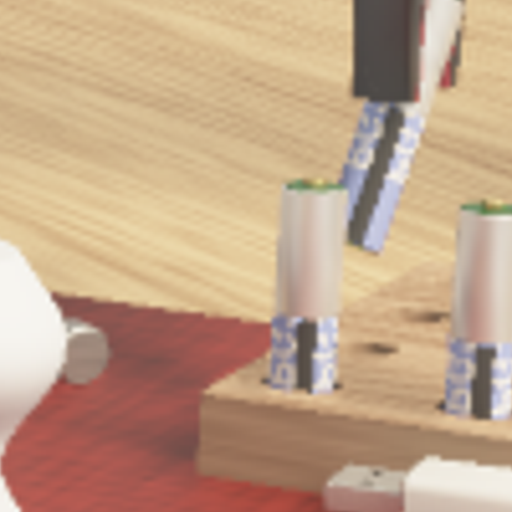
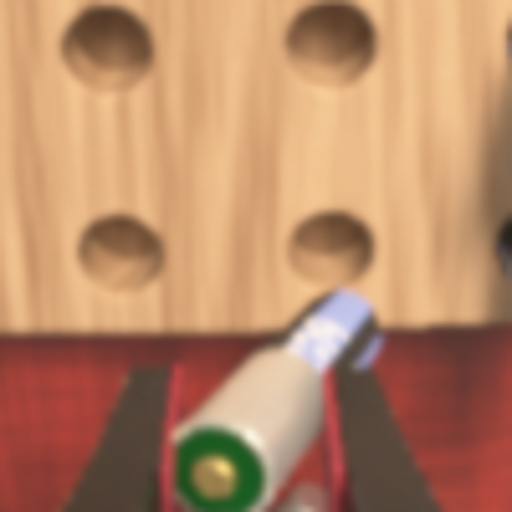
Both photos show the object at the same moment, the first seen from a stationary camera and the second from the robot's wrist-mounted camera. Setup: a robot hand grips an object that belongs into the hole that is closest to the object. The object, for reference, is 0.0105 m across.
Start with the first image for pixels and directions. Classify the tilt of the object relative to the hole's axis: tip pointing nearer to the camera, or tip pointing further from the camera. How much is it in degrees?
15 degrees nearer

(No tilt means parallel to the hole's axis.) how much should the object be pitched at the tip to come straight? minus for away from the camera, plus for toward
-15°
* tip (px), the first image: (349, 245)
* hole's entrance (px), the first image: (360, 346)
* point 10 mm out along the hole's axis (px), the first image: (364, 287)
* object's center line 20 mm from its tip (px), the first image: (388, 131)
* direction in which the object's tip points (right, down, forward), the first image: [-0.32, 0.95, 0.00]
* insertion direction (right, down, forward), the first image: [-0.04, 0.97, 0.22]
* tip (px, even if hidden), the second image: (340, 329)
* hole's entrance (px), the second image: (331, 253)
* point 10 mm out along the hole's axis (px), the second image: (336, 284)
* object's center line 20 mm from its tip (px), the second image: (294, 384)
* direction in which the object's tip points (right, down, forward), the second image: [0.32, -0.10, 0.94]
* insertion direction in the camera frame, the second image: [0.00, -0.27, 0.96]
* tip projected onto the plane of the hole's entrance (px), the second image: (331, 272)
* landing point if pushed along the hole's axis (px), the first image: (343, 344)

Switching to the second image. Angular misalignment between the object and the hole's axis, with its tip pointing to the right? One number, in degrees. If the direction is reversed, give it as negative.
17

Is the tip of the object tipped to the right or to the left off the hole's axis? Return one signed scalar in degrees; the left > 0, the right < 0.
-17

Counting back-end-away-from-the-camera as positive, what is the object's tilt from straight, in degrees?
-13 degrees

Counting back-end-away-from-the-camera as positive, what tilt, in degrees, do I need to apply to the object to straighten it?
13 degrees
